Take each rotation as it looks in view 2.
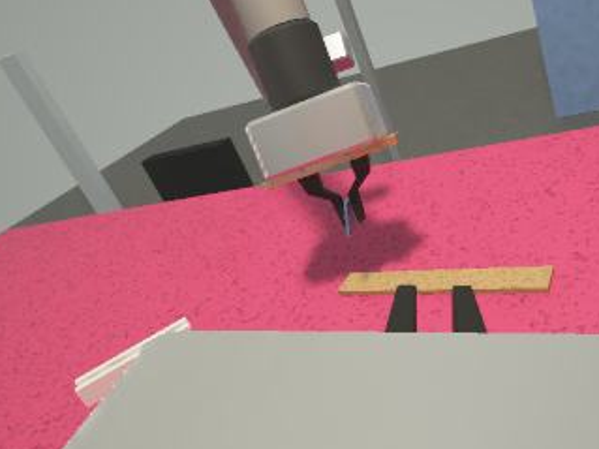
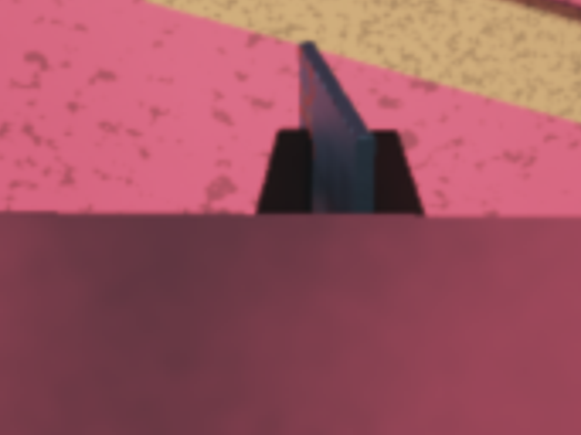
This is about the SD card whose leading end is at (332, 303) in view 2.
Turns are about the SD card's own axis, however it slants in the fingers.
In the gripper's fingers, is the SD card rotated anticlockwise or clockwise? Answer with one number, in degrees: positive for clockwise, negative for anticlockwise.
-15.9
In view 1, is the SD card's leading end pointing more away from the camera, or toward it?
toward
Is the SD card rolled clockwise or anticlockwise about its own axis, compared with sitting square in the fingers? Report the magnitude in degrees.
anticlockwise, 15.9°
